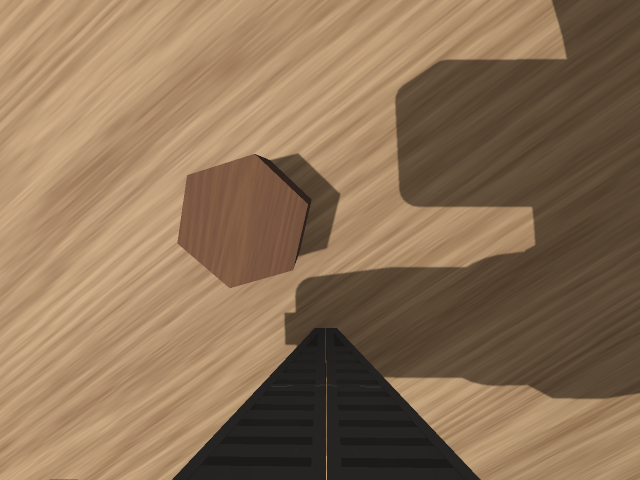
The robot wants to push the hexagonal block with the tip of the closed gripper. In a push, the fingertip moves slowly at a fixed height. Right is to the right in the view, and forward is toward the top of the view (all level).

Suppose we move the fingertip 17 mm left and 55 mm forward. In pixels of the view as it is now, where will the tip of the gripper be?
[280, 204]

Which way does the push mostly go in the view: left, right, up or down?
up

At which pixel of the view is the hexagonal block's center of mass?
[251, 219]

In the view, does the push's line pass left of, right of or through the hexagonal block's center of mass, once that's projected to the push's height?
Right of it

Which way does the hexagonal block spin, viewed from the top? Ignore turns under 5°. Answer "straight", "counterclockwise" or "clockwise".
counterclockwise

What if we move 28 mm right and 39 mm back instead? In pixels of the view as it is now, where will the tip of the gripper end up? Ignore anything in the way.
[391, 426]
